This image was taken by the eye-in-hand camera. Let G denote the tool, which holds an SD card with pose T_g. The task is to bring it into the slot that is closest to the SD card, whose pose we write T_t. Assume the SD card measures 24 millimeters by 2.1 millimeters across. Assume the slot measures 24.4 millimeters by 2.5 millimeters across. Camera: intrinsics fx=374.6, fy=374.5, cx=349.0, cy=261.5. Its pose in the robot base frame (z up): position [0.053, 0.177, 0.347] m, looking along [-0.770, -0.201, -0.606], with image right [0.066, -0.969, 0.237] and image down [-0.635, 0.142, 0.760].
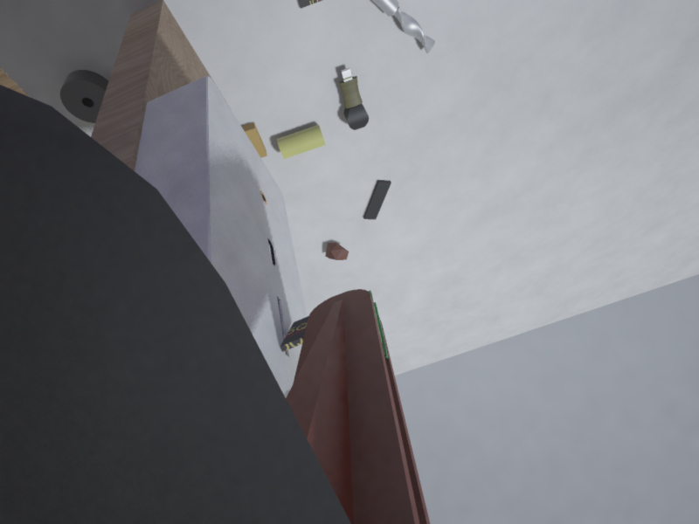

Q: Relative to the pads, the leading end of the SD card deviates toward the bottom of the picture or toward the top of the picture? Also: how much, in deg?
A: Down, 2 degrees

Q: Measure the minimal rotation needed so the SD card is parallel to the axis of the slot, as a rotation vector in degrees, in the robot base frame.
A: [0, 0, -3]

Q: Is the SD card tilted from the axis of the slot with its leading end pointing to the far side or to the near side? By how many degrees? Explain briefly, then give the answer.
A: If it were straight, the SD card would be seen about 73° from end-on
It's seen about 70° from end-on
Its rear end leans 73 - 70 = 3° to the near side, so its leading end points to the far side
Final answer: Far side, 3 degrees

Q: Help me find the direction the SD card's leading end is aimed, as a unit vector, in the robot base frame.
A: [-0.40, 0.92, 0.00]

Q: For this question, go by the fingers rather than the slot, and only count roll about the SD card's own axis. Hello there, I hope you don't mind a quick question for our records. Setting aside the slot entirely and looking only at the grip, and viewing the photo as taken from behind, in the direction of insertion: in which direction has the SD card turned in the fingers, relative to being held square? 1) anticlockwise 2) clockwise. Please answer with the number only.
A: 2

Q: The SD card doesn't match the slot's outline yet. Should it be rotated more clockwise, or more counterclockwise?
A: It should be rotated more counterclockwise.

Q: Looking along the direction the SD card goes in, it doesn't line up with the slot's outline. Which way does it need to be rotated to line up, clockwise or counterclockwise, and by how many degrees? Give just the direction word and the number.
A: counterclockwise 43

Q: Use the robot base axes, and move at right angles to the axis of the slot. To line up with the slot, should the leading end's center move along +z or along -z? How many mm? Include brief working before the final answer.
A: Move toward the bottom of the picture ≈ -4.4 mm, along [-0.48, -0.18, 0.86]
Move to the far side ≈ 0.1 mm, along [-0.80, -0.31, -0.52]
z: -4.4 × 0.86 + 0.1 × -0.52 = -3.8 mm
Final answer: -z, 3.8 mm

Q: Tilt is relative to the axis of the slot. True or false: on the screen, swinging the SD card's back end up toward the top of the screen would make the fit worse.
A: True

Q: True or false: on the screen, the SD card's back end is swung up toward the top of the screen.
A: True
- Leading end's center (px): (288, 336)
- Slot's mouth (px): (282, 325)
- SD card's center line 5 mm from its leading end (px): (299, 331)
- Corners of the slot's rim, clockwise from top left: (277, 297), (280, 300), (288, 355), (285, 353)
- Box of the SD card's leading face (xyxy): [279, 322, 295, 352]

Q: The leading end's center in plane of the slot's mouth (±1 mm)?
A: Yes
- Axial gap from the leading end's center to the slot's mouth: 0.6 mm
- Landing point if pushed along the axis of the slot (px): (286, 336)
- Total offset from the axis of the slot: 4.4 mm
